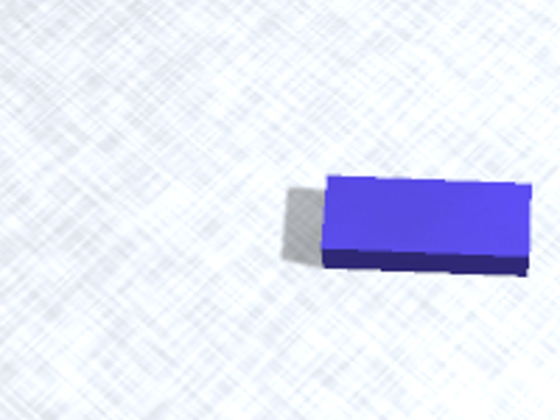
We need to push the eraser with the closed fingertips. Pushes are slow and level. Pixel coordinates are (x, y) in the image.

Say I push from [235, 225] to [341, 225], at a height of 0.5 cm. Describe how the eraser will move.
It slides along with almost no turn.

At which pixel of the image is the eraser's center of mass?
[427, 226]

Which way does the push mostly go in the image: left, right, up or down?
right
